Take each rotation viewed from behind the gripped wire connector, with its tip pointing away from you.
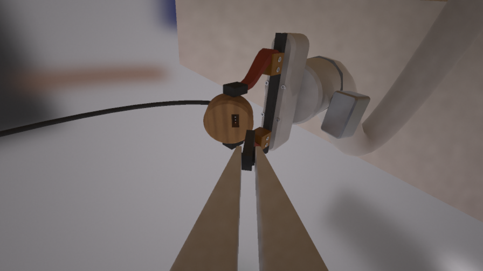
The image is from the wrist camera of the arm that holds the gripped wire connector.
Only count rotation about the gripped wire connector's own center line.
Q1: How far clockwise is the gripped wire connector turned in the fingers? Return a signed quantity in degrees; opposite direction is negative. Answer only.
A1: -0.4
